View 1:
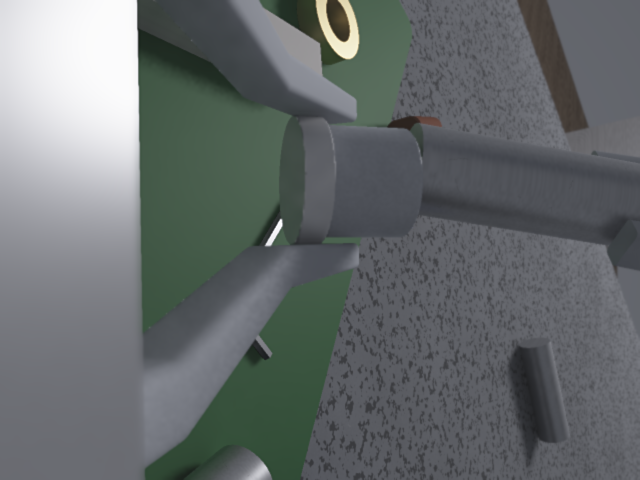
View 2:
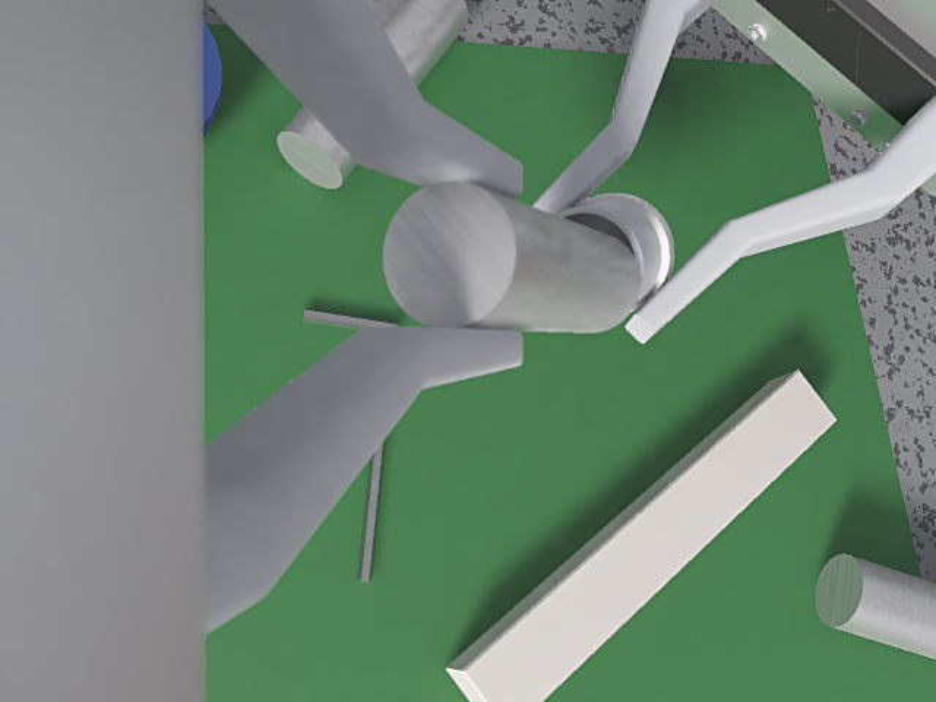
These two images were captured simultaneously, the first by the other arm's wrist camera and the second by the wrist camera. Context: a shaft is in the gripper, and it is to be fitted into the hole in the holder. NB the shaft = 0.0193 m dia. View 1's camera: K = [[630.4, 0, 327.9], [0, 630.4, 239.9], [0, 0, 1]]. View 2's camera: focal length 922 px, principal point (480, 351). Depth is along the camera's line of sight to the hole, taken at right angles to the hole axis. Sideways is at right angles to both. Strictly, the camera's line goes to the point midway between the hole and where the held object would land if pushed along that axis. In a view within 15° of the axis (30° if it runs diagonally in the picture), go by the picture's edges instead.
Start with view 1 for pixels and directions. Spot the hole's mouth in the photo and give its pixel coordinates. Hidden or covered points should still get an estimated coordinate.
(401, 183)
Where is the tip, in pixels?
(409, 167)
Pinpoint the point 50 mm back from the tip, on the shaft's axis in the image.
(621, 204)
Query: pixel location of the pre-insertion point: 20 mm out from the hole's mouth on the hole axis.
(486, 185)
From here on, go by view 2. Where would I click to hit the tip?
(591, 282)
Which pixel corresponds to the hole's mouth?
(584, 265)
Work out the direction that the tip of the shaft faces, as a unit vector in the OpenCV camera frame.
[0.41, -0.01, 0.91]
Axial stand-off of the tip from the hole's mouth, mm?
2.0 mm
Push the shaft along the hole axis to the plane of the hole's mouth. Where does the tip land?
(594, 281)
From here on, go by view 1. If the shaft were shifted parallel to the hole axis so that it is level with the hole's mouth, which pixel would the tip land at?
(400, 167)
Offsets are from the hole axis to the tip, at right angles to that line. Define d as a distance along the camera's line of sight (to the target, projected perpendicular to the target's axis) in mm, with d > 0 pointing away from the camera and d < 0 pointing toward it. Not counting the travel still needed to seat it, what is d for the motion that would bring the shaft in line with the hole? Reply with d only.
-1.3
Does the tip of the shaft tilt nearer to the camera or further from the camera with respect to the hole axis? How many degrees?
Further, 8°
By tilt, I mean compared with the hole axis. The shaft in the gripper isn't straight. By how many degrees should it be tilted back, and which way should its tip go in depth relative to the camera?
8°, tip toward the camera
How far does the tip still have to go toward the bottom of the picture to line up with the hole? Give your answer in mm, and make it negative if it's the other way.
3.3
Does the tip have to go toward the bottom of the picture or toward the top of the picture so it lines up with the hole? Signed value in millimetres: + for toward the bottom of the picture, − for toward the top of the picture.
3.3
